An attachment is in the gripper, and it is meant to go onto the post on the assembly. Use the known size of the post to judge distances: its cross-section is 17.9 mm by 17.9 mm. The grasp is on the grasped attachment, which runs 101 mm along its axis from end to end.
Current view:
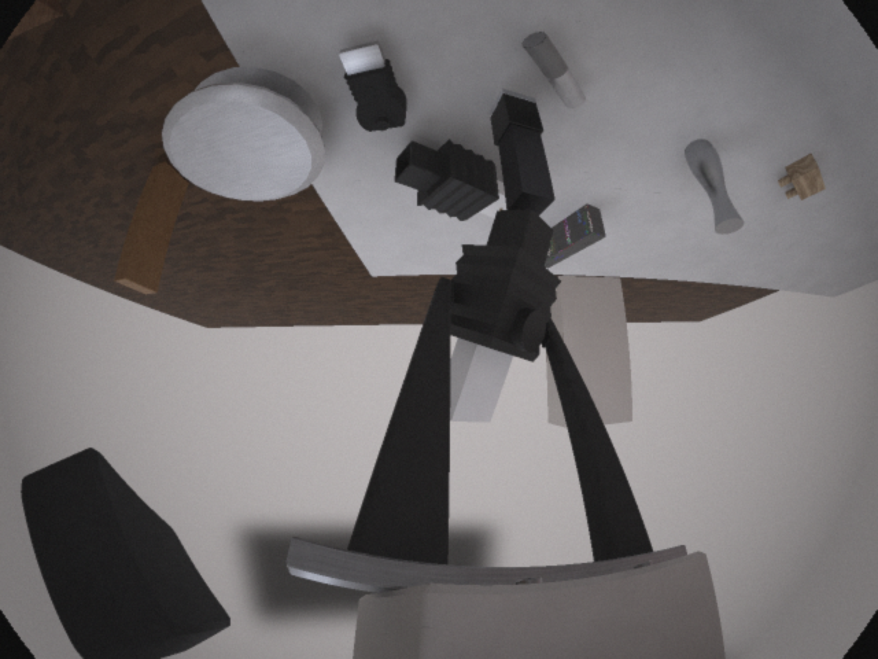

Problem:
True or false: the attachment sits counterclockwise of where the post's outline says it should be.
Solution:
False.
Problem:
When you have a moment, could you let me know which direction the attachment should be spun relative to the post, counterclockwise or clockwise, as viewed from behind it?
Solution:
Counterclockwise
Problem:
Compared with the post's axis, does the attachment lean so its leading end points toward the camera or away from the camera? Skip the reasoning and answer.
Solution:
Toward
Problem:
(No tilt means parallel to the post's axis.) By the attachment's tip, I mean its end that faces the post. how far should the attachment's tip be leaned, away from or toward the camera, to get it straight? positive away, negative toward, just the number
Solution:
+5°
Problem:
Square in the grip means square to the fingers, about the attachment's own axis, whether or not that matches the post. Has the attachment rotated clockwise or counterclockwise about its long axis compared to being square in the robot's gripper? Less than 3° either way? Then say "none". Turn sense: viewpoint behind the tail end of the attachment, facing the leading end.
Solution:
Clockwise
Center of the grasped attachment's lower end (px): [525, 220]
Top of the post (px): [530, 205]
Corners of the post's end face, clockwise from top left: [522, 192], [555, 199], [537, 217], [506, 211]
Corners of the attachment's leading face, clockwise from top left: [495, 210], [532, 208], [554, 231], [519, 230]
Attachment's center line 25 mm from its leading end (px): [512, 266]
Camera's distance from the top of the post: 16.4 cm
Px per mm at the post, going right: 2.0
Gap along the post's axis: 5.6 mm
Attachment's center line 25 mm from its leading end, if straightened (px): [531, 266]
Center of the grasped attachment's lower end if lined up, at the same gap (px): [532, 215]
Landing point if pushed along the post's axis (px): [524, 211]
